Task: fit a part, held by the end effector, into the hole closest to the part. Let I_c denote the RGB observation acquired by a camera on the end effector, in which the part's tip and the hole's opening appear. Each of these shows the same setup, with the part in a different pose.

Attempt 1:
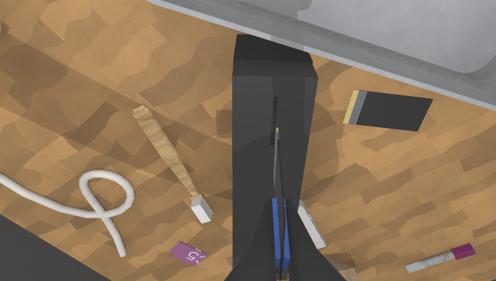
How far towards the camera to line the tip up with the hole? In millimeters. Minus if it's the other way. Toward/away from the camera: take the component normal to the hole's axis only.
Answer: 6

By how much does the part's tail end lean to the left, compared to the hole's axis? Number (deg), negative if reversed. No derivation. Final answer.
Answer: 1

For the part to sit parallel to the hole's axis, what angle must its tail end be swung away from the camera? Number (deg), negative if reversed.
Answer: 3

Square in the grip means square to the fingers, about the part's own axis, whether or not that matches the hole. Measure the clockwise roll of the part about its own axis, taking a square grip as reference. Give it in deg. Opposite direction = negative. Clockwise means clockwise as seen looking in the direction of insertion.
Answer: 0

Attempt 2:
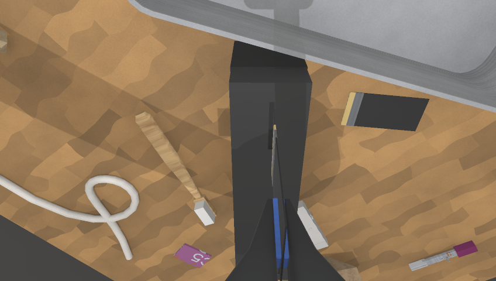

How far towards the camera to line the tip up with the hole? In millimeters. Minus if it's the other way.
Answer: 0

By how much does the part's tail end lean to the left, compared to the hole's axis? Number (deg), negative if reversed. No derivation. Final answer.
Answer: 0

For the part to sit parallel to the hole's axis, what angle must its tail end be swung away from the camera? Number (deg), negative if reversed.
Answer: 0

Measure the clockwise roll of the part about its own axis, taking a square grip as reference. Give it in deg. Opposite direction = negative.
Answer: 0

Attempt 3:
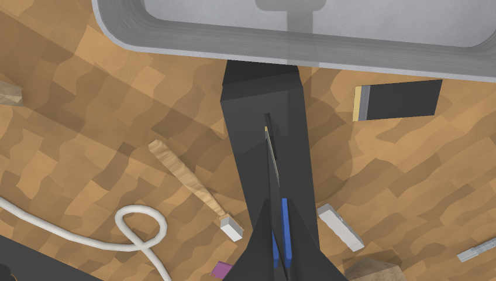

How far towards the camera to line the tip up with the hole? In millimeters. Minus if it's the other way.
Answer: -2

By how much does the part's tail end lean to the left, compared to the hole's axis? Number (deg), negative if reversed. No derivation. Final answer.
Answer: 0

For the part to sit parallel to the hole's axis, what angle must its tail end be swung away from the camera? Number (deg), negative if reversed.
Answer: 0

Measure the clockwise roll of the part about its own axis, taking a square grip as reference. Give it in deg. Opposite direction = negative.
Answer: -14

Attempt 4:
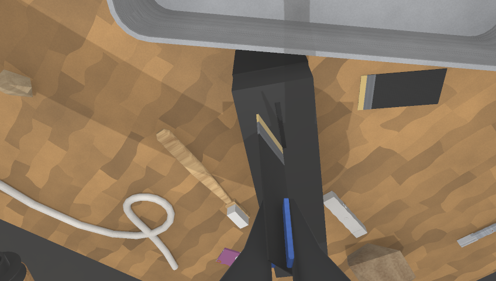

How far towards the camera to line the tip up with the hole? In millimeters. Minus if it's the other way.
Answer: -13

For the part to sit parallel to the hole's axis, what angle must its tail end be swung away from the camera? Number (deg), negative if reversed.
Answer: -20

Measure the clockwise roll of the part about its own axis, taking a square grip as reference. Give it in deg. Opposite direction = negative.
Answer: -26

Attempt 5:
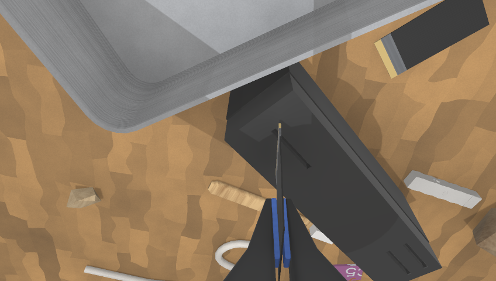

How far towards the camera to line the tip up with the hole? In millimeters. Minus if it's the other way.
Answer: -4

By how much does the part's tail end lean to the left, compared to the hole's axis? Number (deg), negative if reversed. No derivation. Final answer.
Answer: 2

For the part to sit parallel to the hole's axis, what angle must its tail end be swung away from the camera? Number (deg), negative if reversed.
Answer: -1

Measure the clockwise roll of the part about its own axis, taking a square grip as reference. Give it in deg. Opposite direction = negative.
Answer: 0

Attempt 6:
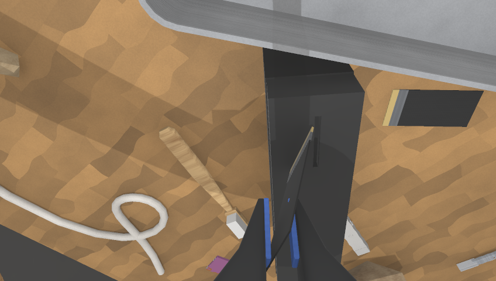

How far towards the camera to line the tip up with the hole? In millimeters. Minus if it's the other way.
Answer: 1

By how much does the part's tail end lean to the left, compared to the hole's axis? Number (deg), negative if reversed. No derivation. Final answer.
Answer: 15

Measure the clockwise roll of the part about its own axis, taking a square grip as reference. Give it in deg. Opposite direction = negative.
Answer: 16

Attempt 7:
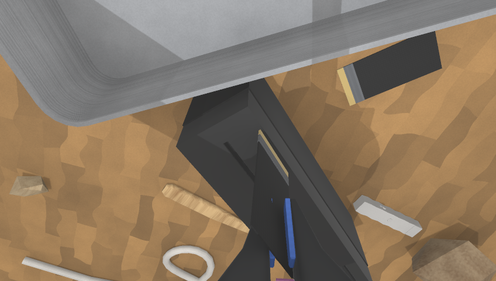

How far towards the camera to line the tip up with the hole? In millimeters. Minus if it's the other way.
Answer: -7

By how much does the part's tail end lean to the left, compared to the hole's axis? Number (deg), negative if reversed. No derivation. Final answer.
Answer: 3

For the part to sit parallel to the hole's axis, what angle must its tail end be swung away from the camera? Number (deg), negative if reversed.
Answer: 2

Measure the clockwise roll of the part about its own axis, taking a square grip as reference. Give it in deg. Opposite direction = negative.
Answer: -31
